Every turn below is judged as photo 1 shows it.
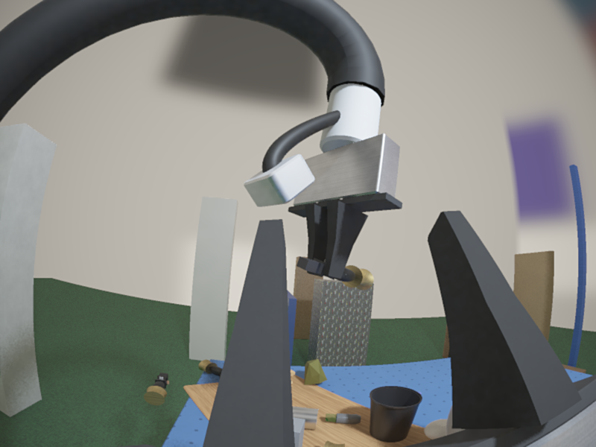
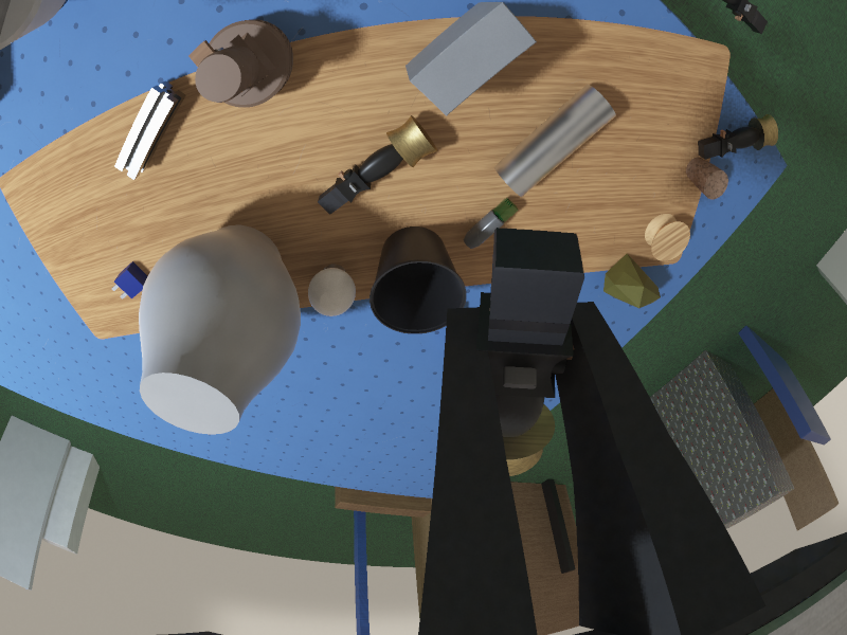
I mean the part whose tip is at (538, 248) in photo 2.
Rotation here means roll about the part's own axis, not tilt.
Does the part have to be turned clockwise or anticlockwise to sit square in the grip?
anticlockwise
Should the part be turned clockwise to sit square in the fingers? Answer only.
no
